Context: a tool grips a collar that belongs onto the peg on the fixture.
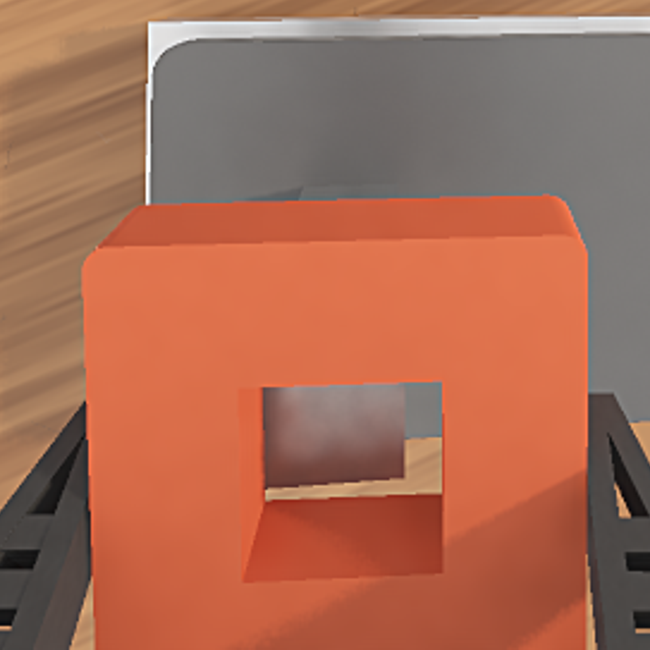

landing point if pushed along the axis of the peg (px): [354, 391]
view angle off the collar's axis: 36°
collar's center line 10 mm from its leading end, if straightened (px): [348, 469]

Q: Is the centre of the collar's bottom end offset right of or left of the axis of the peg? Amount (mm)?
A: right, 3.1 mm

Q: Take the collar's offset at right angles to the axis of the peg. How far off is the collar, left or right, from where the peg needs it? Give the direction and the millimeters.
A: 3.1 mm right
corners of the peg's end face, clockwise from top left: [248, 329], [404, 320], [404, 478], [247, 490]
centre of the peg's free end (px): [327, 404]
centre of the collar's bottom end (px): [352, 411]

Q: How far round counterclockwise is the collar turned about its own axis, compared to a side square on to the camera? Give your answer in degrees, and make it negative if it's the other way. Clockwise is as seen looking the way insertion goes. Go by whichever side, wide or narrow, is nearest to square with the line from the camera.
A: +9
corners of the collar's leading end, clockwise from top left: [124, 203], [569, 193], [568, 607], [137, 628]

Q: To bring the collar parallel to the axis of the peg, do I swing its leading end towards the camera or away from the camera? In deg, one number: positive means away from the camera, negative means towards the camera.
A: +6

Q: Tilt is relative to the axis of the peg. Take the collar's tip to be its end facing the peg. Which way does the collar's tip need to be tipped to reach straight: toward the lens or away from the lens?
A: Away from the lens, by 6°.

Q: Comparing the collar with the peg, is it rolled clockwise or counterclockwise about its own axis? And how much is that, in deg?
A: 0°

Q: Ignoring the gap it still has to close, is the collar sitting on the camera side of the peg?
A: Yes

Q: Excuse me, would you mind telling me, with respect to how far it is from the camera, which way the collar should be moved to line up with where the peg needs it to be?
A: Farther from the camera

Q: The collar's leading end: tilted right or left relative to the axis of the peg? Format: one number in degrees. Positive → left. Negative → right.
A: -3

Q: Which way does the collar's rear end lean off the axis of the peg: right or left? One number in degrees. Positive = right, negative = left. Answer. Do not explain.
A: -3
